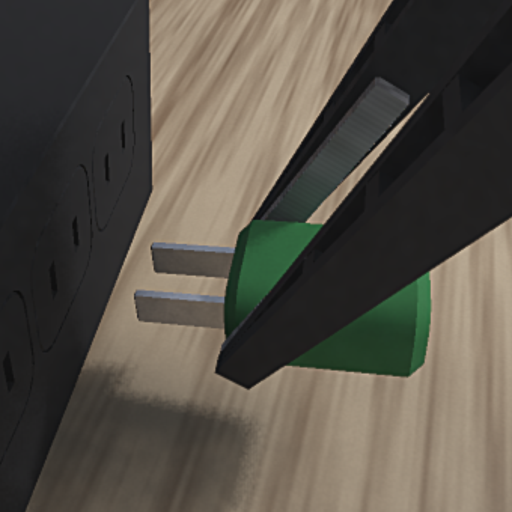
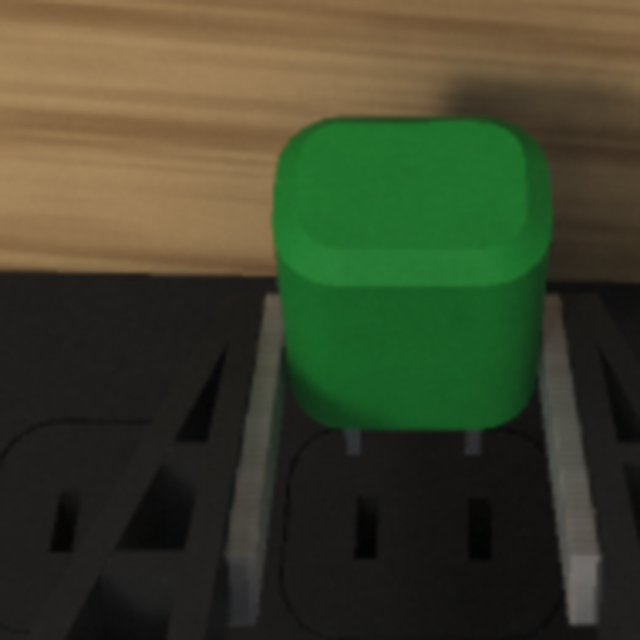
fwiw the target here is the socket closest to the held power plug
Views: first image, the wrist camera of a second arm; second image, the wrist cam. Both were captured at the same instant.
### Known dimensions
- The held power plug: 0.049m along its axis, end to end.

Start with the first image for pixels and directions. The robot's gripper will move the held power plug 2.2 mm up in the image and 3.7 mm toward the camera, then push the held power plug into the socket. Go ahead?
No. Tilt the held power plug's rear end 4° down in the image and 3° away from the camera, pivoting on its leading end. Then make that move, and push it straight in.
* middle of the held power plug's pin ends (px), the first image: (144, 280)
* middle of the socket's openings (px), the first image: (64, 256)
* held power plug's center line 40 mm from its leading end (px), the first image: (372, 298)
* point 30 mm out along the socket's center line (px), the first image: (231, 281)
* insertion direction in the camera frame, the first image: [-0.98, -0.14, 0.14]
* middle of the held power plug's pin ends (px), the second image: (413, 427)
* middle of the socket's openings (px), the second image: (423, 528)
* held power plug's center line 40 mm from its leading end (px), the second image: (412, 234)
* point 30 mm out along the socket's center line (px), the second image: (424, 382)
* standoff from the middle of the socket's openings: 14.2 mm
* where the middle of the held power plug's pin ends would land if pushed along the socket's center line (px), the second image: (413, 493)
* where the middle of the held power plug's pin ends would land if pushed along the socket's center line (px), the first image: (68, 269)
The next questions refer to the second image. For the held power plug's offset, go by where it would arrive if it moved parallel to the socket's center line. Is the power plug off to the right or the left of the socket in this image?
The left
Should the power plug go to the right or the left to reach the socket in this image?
The right
